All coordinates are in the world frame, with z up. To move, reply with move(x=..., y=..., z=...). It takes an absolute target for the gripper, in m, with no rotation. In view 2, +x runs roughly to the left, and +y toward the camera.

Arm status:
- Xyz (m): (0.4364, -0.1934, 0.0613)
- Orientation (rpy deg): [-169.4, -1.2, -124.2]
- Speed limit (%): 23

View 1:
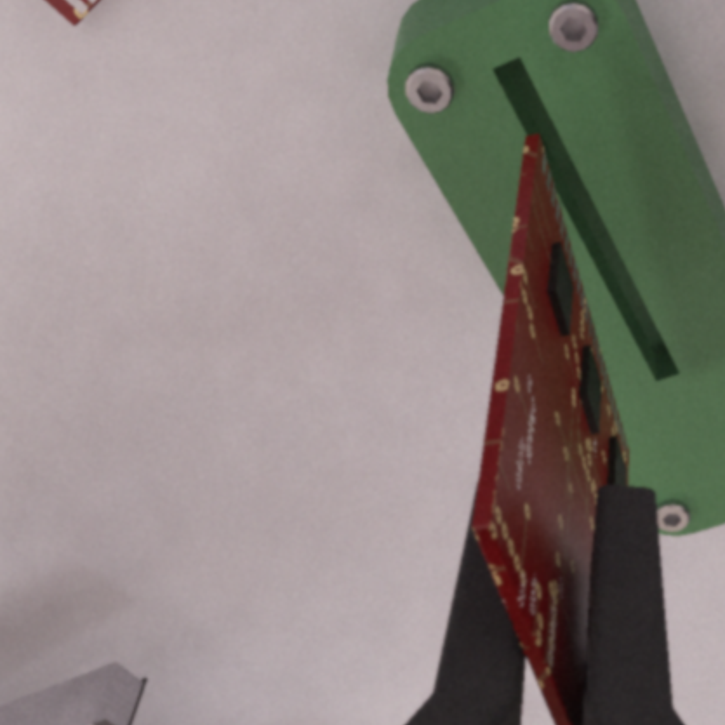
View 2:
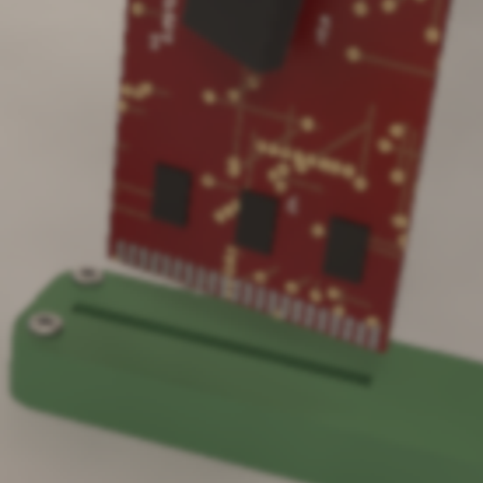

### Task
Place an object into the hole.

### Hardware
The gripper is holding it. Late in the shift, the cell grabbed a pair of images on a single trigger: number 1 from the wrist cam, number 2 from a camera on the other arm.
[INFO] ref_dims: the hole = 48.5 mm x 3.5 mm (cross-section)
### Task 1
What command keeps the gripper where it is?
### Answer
move(x=0.4364, y=-0.1934, z=0.0613)
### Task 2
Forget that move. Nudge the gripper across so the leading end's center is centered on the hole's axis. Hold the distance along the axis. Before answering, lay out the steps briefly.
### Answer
Now at (0.4364, -0.1934, 0.0613)
Move by (0.0027, -0.0033, 0.0000)
x: 0.4364 + 0.0027 = 0.4391
y: -0.1934 - 0.0033 = -0.1967
z: 0.0613 + 0.0000 = 0.0613
So: move(x=0.4391, y=-0.1967, z=0.0613)
